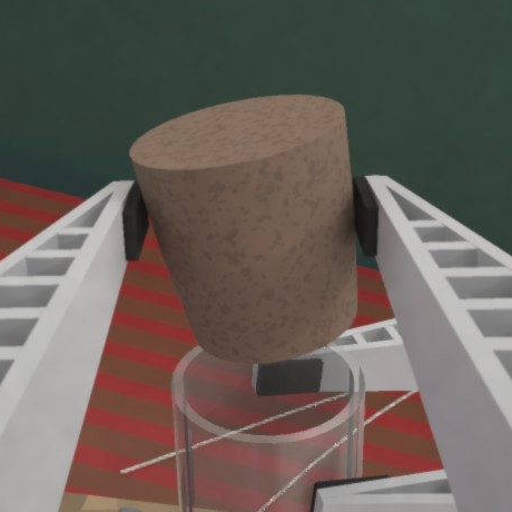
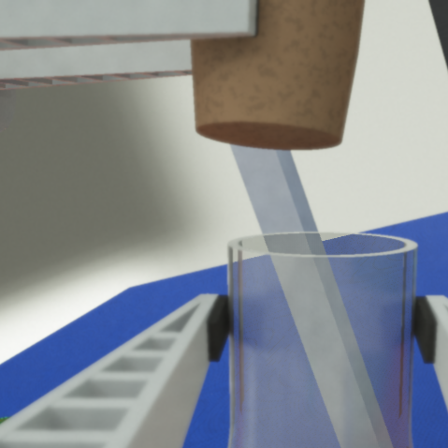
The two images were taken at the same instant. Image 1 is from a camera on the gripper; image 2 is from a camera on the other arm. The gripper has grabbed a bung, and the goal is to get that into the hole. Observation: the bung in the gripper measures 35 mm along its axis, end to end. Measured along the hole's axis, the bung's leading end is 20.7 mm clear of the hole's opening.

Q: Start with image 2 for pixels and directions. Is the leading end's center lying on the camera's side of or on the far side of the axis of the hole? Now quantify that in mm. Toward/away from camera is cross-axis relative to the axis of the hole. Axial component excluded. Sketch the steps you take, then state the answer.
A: Image 2: leading end at (269, 137), hole at (322, 242)
Image 1: leading end at (275, 315), hole at (267, 378)
Let g be the gap along the axis, d the offset away from image 2's camera, and s the offset to the right in image 2
s ≈ -10.7 mm
In image 2 it looks 20.7 mm out along the axis: 0.99 g + 0.13 d + 0.01 s = 20.7
In image 1 it looks 1.4 mm across the axis (right is positive): -0.96 d - 0.29 s = 1.4
Solving: g = 20.8 mm, d = 1.8 mm
So: 1.8 mm to the far side
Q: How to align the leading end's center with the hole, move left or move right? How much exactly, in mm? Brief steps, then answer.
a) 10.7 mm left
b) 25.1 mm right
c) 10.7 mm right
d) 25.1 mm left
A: Leading end at (269, 137), hole at (322, 242)
Gap along the axis ≈ 20.7 mm
Pushed straight in, it lands at (269, 241)
Its miss has a component of 52.5 px left
Scale that way ≈ 4.92 px/mm
Offset = 52.5 / 4.92 = 10.7 mm
So: c
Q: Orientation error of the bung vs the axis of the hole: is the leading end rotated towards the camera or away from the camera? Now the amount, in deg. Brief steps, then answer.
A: If it were straight, the bung would be seen about 91° from end-on
It's seen about 100° from end-on
Its rear end leans 100 - 91 = 9° away from the camera, so its leading end points towards the camera
So: 9° towards
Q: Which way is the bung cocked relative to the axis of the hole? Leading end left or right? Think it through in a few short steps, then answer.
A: Leading end at (269, 137)
20 mm back along its center line: (275, 35)
If it were straight, that would be at (268, 31)
The difference has a component of 6.5 px right
At about 5.12 px/mm, that's 6.5 / 5.12 = 1.3 mm
Its rear end leans asin(1.3 / 20) = 4° that way, so its leading end points left
So: left
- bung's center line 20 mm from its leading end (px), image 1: (253, 212)
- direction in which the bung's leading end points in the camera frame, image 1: [0.19, 0.92, 0.34]
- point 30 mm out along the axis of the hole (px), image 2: (323, 88)
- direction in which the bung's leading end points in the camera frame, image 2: [-0.07, 1.00, 0.03]
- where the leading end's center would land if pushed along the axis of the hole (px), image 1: (276, 413)
